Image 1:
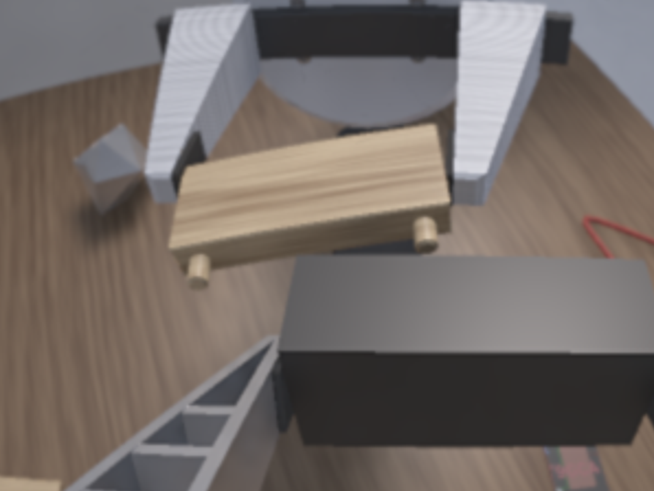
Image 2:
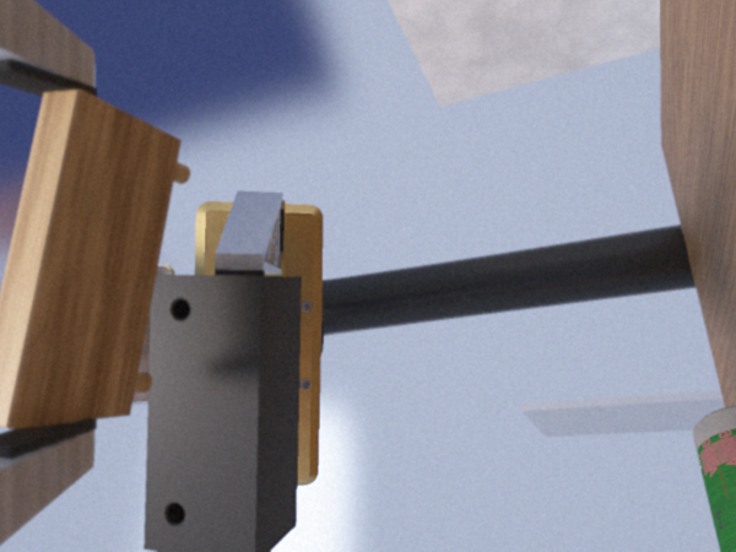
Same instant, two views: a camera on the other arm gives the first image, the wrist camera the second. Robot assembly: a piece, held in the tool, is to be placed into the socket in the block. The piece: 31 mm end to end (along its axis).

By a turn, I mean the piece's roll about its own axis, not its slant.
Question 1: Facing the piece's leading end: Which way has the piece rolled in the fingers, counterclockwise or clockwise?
Counterclockwise
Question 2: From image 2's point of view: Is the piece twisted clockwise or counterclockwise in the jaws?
Clockwise
